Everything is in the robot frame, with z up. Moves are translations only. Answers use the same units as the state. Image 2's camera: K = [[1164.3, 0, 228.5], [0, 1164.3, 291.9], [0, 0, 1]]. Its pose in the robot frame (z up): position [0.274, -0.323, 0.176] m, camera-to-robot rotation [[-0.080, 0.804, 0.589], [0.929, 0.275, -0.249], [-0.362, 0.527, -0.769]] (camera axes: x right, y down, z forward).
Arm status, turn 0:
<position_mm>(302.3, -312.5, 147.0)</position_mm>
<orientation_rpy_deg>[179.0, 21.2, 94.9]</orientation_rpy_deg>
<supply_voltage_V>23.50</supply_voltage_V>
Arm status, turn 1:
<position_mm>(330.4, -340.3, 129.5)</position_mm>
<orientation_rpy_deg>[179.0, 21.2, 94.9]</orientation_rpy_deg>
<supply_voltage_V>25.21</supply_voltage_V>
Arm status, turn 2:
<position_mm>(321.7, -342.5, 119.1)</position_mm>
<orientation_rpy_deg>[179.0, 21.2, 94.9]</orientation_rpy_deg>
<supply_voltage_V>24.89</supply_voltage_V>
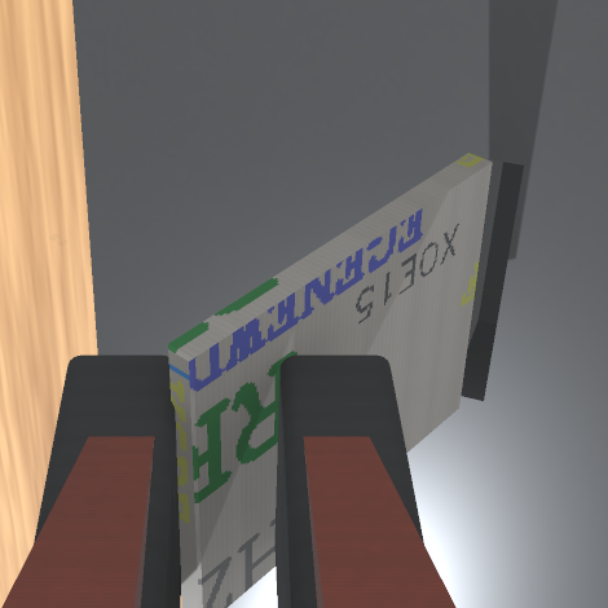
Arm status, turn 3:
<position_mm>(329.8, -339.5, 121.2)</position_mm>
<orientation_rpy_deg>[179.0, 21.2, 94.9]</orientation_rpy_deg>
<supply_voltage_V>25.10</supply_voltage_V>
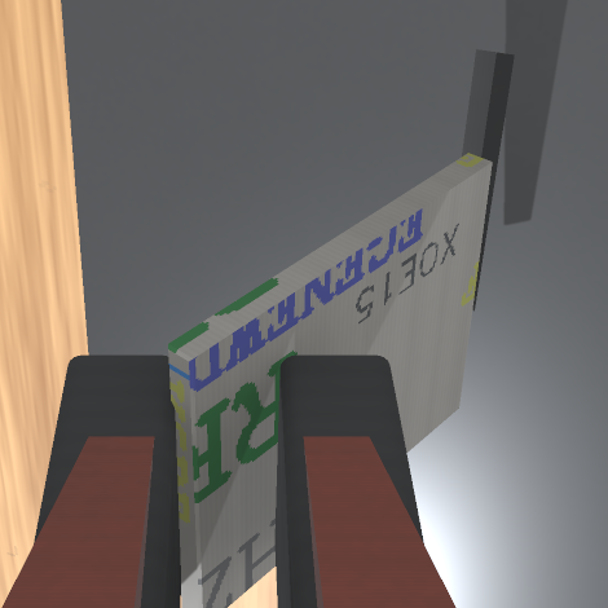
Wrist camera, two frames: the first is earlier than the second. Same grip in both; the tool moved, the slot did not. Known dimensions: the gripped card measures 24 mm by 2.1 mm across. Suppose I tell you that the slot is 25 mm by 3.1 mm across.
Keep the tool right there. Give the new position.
(329.8, -339.5, 121.2)
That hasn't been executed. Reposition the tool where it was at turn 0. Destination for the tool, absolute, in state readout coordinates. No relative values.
(302.3, -312.5, 147.0)
